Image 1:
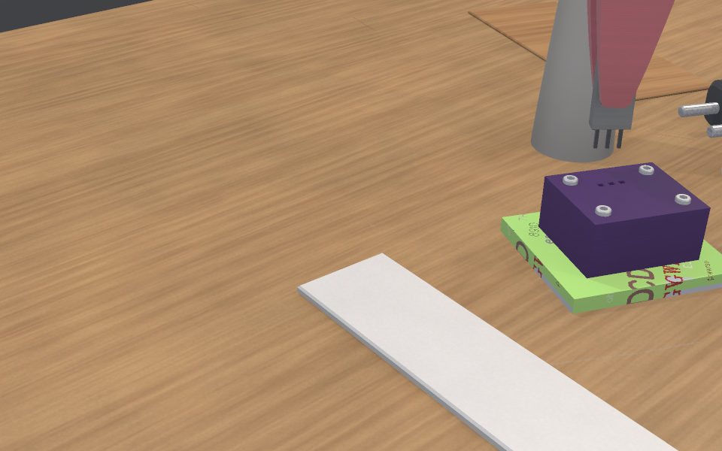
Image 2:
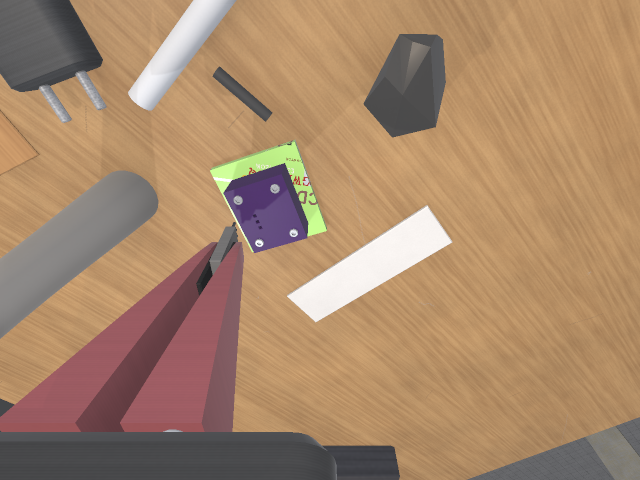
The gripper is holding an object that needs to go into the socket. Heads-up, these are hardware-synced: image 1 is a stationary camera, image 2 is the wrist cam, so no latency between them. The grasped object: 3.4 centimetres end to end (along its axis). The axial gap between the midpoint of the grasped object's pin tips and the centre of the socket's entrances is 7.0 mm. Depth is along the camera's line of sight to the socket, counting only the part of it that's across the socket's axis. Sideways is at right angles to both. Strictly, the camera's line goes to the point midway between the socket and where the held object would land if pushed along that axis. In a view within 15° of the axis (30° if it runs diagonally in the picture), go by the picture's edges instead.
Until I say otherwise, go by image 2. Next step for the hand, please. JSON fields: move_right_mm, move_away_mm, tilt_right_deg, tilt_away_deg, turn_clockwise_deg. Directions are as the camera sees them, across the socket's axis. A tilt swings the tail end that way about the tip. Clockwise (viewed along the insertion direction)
{"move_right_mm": 8.5, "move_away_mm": -4.4, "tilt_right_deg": -1, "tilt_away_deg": -1, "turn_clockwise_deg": -18}
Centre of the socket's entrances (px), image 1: x=611, y=183
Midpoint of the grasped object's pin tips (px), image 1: x=606, y=147
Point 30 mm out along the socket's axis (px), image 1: x=627, y=87
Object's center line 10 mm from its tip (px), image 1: x=610, y=116
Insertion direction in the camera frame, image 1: [-0.02, 0.87, 0.50]
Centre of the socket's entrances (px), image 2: x=257, y=221
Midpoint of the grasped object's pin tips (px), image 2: x=235, y=229
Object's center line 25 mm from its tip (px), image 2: x=223, y=259
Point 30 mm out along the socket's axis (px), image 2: x=245, y=254
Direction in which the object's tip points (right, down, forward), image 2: [-0.01, -0.54, 0.84]
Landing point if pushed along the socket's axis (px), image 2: x=238, y=222
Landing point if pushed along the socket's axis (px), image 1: x=603, y=168
